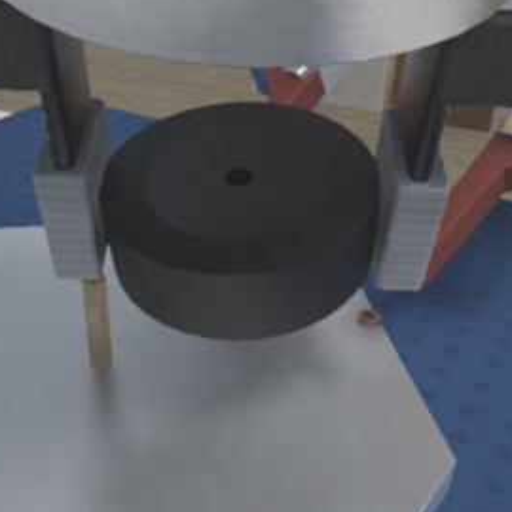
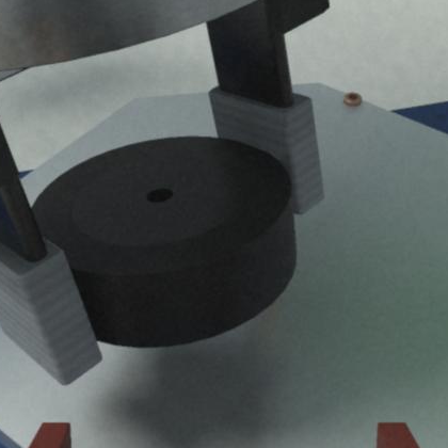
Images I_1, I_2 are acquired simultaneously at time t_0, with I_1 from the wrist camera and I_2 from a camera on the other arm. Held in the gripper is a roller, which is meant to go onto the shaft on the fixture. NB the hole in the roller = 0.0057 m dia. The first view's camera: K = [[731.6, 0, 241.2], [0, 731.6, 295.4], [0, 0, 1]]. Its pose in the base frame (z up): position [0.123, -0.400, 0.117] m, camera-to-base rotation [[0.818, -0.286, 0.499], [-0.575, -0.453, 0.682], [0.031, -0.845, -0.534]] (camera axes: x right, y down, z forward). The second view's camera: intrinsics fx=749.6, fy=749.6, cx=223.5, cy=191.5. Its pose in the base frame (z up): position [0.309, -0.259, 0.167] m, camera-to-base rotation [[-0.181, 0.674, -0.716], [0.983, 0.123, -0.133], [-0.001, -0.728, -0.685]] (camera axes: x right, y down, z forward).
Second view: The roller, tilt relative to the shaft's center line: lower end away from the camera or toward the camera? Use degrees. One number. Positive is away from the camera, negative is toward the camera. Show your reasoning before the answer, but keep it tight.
If it were straight, the roller would be seen about 41° from end-on
It's seen about 55° from end-on
Its back end leans 55 - 41 = 14° away from the camera, so its lower end points toward the camera
Final answer: -14

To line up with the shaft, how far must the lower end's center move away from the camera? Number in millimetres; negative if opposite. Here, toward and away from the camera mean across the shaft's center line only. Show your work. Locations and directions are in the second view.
The second view: lower end at [172, 264], shaft at [275, 223]
The first view: lower end at [242, 244], shaft at [93, 276]
Let g be the gap along the axis, d the offset away from the second view's camera, and s the offset to the right in the second view
s ≈ -23.9 mm
In the second view it looks -10.5 mm out along the axis: 0.7 g + 0.71 d + 0.07 s = -10.5
In the first view it looks 4.1 mm out along the axis: 0.86 g - 0.28 d + 0.43 s = 4.1
Solving: g = 9.6 mm, d = -21.9 mm
Final answer: 21.9

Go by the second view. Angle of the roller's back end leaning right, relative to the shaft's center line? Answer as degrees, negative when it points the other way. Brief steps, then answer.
Lower end at [172, 264]
10 mm back along its center line: [165, 226]
If it were straight, that would be at [170, 233]
The difference has a component of 5.4 px left
At about 4.73 px/mm, that's 5.4 / 4.73 = 1.1 mm
Its back end leans asin(1.1 / 10) = 6° that way, so its lower end points right
Final answer: -6
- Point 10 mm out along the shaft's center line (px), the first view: [89, 235]
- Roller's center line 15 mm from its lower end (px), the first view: [239, 188]
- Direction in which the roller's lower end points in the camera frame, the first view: [0.05, 0.69, 0.72]
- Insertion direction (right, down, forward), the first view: [-0.03, 0.84, 0.53]
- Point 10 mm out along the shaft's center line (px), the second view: [277, 194]
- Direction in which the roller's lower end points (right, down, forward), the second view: [0.11, 0.86, 0.50]
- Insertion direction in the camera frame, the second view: [0.00, 0.73, 0.69]
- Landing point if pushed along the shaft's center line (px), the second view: [174, 292]
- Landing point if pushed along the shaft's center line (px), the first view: [241, 283]

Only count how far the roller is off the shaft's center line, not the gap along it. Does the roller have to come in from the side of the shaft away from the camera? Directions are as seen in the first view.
No
